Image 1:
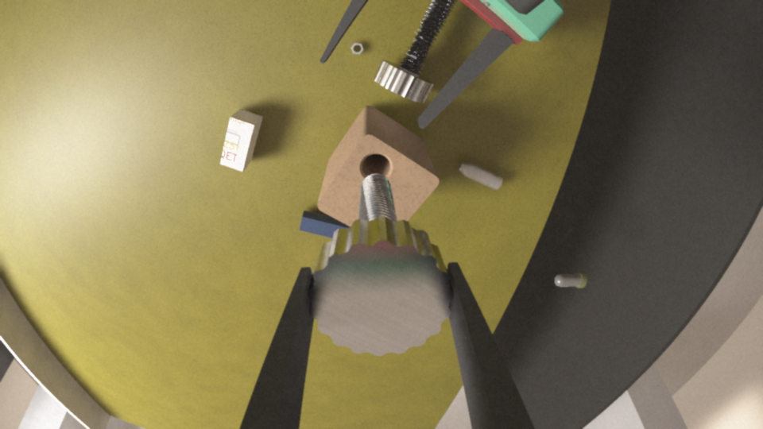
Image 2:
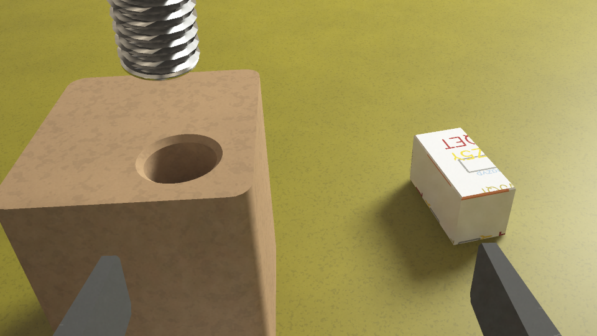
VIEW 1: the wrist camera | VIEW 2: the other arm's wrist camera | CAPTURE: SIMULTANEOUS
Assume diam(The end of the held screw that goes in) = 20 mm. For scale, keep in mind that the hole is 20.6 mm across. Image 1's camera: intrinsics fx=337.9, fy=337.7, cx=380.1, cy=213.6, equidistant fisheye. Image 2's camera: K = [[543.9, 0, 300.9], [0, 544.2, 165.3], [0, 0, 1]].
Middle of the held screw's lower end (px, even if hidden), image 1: (376, 187)
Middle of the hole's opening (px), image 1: (376, 167)
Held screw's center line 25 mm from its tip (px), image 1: (376, 200)
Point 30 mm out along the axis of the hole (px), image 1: (377, 187)
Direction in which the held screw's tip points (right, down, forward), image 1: [-0.02, -0.39, 0.92]
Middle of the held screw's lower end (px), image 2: (160, 60)
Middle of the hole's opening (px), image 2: (179, 157)
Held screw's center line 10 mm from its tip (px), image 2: (155, 24)
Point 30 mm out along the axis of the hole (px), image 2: (158, 58)
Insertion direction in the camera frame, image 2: [0.04, 0.81, 0.58]
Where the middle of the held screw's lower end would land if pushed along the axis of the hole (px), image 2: (180, 155)
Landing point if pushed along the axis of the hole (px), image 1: (375, 168)
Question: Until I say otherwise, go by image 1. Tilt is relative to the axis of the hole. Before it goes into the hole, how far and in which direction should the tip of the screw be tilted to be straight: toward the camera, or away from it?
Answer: 10° toward the camera
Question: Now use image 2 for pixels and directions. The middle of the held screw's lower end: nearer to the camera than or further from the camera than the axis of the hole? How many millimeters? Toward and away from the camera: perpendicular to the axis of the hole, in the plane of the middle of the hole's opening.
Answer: 1.0 mm further
